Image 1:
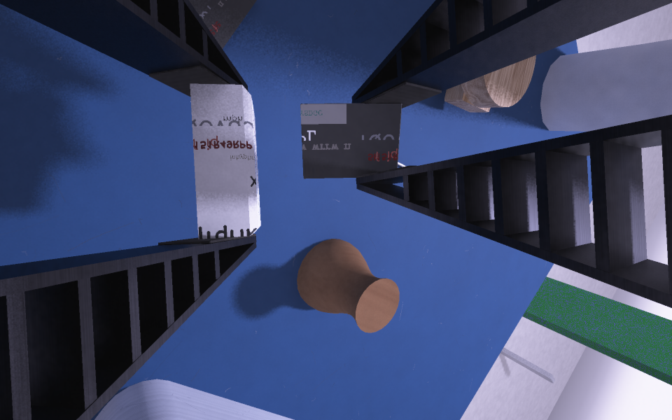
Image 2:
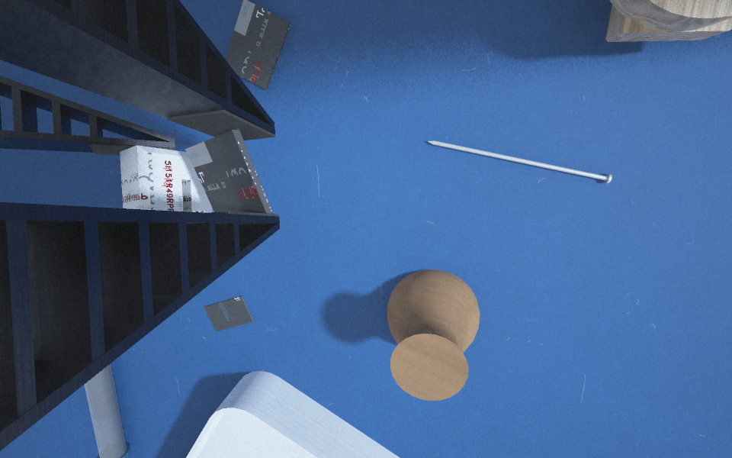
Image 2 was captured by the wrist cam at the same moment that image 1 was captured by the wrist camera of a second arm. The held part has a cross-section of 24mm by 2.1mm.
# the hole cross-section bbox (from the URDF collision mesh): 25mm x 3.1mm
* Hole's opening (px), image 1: [257, 172]
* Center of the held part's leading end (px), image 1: [301, 142]
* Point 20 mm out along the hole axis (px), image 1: [318, 170]
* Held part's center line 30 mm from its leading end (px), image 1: [392, 141]
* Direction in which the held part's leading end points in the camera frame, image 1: [-1.00, 0.03, -0.06]
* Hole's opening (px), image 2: [188, 214]
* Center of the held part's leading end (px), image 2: [204, 183]
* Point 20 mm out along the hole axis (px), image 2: [220, 211]
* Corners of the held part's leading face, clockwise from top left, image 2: [185, 149], [191, 147], [222, 216], [217, 218]
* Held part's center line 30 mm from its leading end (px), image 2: [250, 174]
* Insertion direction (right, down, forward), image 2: [-0.80, 0.03, 0.59]
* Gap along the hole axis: 15 mm
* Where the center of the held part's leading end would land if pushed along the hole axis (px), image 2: [181, 188]
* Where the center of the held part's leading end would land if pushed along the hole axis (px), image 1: [255, 142]
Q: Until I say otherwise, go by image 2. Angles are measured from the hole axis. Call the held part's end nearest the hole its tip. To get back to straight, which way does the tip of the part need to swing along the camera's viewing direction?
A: Toward the camera
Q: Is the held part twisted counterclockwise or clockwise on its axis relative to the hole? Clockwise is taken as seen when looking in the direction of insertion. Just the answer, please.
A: Counterclockwise
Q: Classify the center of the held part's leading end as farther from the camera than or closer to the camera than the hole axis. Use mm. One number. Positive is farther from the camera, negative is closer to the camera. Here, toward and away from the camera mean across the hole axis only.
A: 0
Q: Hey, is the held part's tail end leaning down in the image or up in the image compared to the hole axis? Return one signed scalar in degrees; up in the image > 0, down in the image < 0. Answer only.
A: -0.2
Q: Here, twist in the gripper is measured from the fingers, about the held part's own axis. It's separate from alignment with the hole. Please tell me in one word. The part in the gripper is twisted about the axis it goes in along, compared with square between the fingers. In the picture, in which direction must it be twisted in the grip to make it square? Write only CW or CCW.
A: CW
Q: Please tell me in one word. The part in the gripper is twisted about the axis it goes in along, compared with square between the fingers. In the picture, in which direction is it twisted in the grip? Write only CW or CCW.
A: CCW
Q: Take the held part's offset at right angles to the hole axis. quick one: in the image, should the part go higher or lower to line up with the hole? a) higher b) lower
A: b
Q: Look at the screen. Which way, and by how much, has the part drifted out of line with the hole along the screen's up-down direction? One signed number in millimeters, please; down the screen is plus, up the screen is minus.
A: -9 mm
